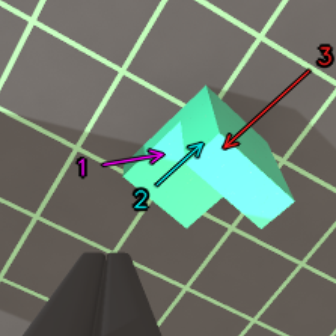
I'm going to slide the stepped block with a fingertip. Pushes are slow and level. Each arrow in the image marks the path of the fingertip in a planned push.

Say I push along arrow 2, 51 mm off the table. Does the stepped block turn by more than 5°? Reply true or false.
true
